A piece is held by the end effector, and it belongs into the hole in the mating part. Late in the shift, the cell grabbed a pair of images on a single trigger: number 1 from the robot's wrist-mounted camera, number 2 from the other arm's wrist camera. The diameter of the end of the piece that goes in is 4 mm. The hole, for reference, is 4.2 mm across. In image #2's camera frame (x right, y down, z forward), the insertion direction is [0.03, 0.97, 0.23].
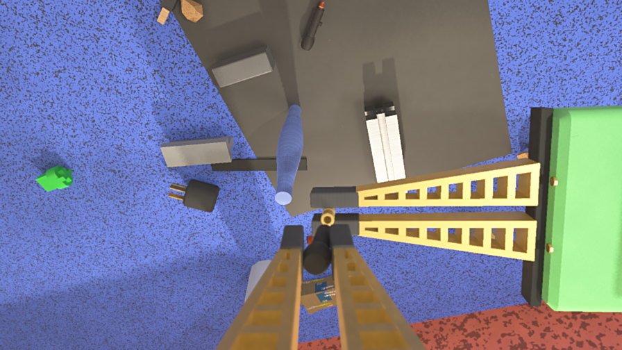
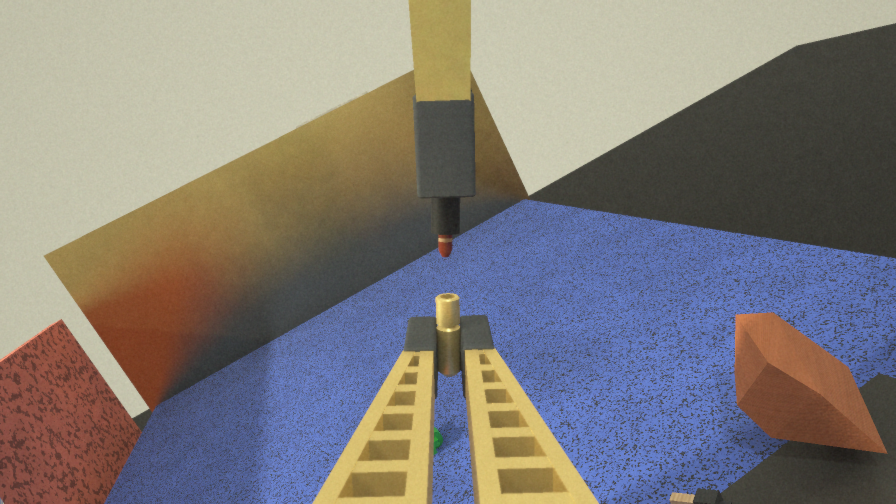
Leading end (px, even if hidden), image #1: (326, 228)
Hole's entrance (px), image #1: (327, 219)
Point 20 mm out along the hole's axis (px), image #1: (325, 233)
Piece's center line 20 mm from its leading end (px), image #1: (321, 241)
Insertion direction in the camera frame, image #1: [0.10, -0.19, 0.98]
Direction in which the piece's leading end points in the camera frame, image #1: [0.14, -0.16, 0.98]
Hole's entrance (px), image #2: (447, 296)
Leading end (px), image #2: (445, 256)
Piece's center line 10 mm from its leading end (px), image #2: (445, 221)
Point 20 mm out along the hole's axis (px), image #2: (445, 227)
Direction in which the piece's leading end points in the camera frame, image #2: [0.00, 0.98, 0.19]
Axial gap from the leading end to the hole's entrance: 1.2 cm
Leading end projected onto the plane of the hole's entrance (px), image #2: (446, 296)
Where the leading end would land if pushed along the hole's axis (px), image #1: (327, 220)
